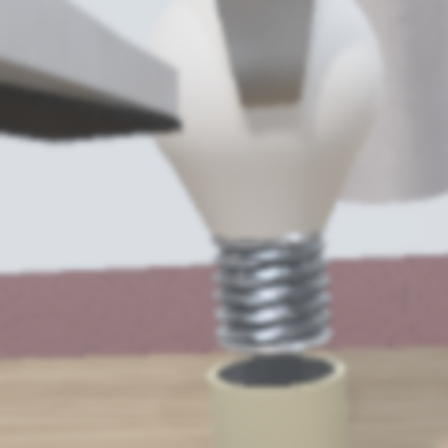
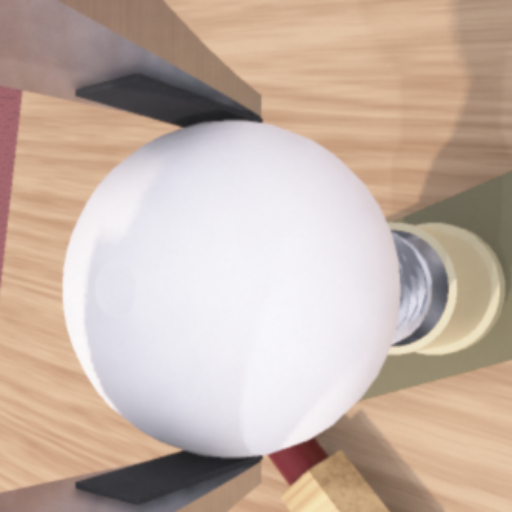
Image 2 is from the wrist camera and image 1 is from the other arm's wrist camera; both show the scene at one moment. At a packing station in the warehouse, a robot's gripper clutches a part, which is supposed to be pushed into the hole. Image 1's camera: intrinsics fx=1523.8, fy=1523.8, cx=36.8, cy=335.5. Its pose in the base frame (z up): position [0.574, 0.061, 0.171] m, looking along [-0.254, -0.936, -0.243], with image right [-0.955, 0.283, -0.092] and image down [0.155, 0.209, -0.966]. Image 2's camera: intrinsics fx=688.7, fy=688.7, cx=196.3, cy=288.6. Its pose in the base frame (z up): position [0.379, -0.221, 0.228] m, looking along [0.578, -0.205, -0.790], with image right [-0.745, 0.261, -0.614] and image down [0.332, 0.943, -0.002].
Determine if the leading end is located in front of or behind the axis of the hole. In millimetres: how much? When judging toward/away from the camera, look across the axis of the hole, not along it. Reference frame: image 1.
0 mm
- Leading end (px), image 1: x=274, y=341
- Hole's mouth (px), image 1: x=275, y=371
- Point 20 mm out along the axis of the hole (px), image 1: x=270, y=284
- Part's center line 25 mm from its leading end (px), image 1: x=268, y=231
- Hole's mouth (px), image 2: x=389, y=288
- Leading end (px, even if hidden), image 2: x=377, y=289
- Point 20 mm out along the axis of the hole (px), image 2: x=351, y=288
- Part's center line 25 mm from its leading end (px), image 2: x=325, y=289
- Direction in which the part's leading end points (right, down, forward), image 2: [0.61, 0.00, 0.79]
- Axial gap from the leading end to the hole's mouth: 7 mm
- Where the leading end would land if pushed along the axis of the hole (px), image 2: x=389, y=289
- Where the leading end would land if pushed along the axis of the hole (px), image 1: x=275, y=371
